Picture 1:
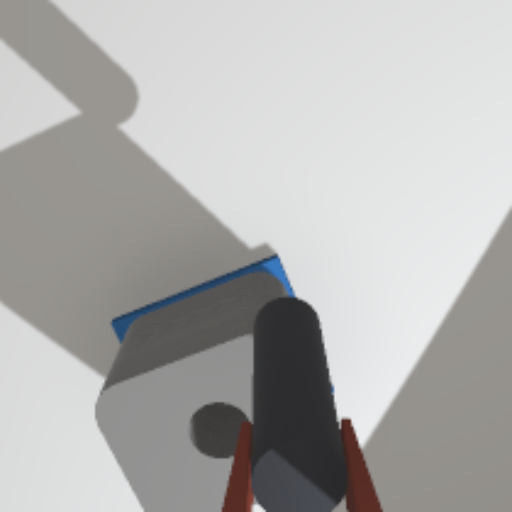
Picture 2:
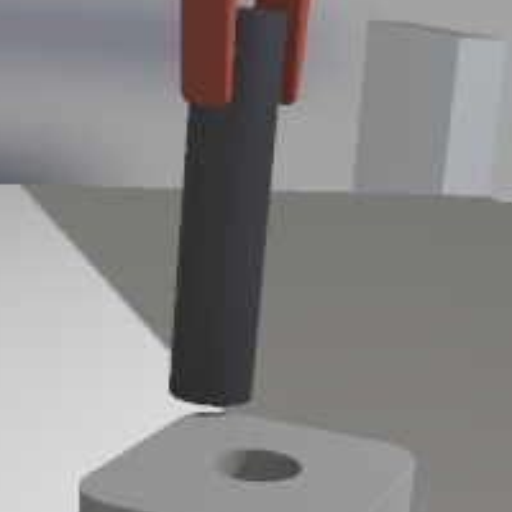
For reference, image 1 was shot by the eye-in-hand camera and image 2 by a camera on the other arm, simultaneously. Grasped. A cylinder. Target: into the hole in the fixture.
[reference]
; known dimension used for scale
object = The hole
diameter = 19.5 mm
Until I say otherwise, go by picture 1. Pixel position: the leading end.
(287, 328)
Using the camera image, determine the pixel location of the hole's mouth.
(219, 430)
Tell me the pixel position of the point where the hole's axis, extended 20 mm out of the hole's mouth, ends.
(216, 462)
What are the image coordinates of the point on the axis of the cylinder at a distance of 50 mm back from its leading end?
(293, 404)
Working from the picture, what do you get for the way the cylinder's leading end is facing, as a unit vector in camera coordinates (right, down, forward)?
[0.00, -0.34, 0.94]
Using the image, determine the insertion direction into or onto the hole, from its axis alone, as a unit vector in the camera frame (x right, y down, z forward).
[0.01, -0.32, 0.95]
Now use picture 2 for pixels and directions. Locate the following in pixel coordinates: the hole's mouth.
(255, 464)
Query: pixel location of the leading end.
(210, 393)
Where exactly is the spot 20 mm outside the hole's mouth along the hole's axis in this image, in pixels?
(261, 372)
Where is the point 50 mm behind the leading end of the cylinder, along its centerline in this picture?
(227, 176)
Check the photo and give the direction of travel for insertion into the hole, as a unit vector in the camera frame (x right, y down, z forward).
[-0.08, 0.94, 0.34]
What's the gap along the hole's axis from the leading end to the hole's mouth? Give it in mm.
2.6 mm
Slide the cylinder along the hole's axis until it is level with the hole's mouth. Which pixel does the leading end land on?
(209, 404)
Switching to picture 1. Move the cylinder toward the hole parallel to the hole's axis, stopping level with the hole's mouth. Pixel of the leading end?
(286, 325)
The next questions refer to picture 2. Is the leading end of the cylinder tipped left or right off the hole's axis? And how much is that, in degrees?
Left, 1 degree
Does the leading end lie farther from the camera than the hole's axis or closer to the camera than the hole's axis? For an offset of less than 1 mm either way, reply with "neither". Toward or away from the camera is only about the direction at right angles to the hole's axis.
Farther
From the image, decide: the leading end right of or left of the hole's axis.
Left
